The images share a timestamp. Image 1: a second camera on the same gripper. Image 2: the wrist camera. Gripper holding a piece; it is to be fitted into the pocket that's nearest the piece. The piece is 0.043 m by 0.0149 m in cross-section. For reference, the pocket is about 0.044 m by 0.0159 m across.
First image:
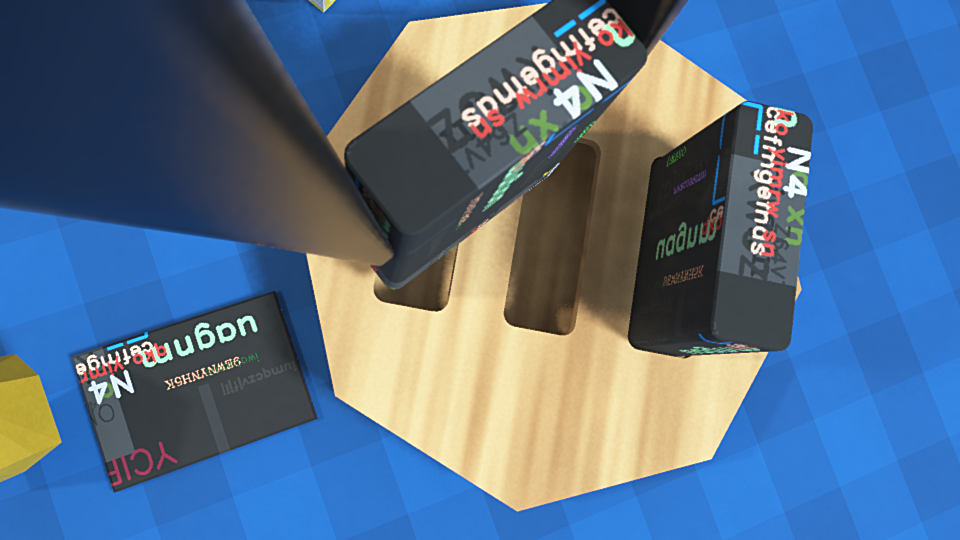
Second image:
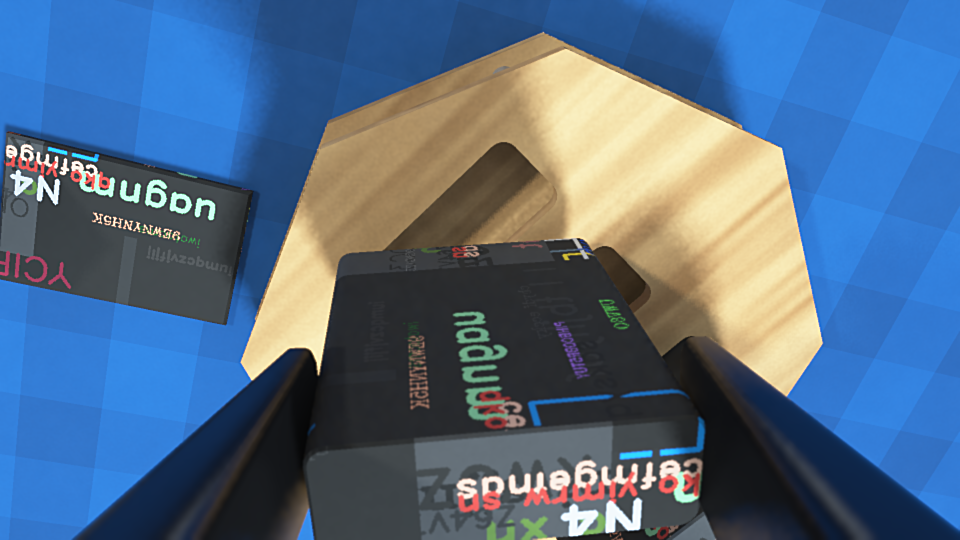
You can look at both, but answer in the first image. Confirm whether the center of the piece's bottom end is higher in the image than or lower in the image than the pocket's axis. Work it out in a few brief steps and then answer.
Leading end at (454, 201), pocket at (427, 204)
Gap along the axis ≈ 7.7 mm
Pushed straight in, it lands at (449, 209)
Its miss has a component of 3.4 px toward the bottom of the picture
Scale that way ≈ 4.63 px/mm
Offset = 3.4 / 4.63 = 0.7 mm
So: lower
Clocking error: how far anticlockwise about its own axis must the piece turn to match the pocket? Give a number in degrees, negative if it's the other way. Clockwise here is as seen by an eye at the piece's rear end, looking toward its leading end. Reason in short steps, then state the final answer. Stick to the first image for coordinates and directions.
Across its leading end, its midline runs from (431, 172) to (477, 230)
Matched to the pocket, that would run from (418, 193) to (490, 208)
So it's rolled about 42° clockwise
So: 42
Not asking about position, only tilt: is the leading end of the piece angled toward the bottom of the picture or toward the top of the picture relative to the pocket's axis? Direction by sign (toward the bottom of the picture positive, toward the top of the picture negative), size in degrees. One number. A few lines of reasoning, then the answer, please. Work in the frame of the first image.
Leading end at (454, 201)
50 mm back along its center line: (495, 115)
If it were straight, that would be at (504, 122)
The difference has a component of 6.7 px toward the top of the picture
At about 6.94 px/mm, that's 6.7 / 6.94 = 1.0 mm
Its rear end leans asin(1.0 / 50) = 1° that way, so its leading end points toward the bottom of the picture
So: 1
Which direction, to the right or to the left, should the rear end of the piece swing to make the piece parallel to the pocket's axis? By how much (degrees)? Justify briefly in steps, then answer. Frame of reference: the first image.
Leading end at (454, 201)
50 mm back along its center line: (495, 115)
If it were straight, that would be at (504, 122)
The difference has a component of 8.7 px to the left
At about 7.06 px/mm, that's 8.7 / 7.06 = 1.2 mm
Its rear end leans asin(1.2 / 50) = 1° that way, so its leading end points to the right
So: 1° right
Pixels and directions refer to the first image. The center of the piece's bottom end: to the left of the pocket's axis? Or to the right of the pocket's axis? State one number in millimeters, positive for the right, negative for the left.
4.6
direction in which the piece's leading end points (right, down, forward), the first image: [-0.15, 0.15, 0.98]
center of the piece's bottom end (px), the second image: (466, 284)
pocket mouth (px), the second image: (444, 250)
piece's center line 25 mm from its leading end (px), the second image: (481, 354)
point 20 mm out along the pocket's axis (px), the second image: (453, 300)
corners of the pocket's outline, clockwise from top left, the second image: (328, 302), (504, 135), (563, 197), (391, 354)
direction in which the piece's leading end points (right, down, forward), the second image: [-0.10, -0.38, 0.92]
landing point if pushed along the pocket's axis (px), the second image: (462, 266)
